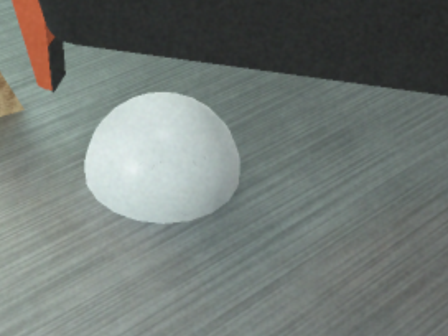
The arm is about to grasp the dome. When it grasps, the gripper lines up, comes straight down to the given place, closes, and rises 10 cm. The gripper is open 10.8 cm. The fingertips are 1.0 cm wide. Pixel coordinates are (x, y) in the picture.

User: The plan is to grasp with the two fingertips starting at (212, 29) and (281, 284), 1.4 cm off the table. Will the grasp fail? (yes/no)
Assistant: yes
